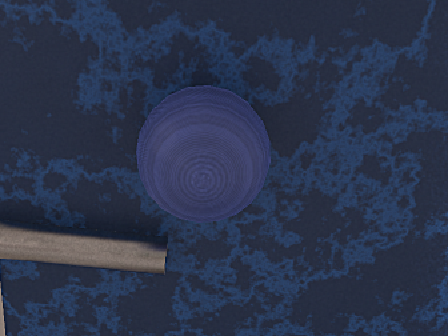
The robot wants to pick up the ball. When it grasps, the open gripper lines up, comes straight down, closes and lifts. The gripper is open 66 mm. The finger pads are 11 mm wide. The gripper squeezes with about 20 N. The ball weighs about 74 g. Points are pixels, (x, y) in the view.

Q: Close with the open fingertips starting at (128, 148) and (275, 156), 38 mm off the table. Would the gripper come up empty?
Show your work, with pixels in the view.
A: Way in: clear.
The fingers overlap it by 24 mm from their tips.
Width at the pads: 59 mm
Once gripped, the pads press on it about 10° from head-on.
Weight: about 74 g
Center of mass: (203, 155), 4 mm horizontally from the middle of where it's gripped
The pads can hold that.
Answer: No
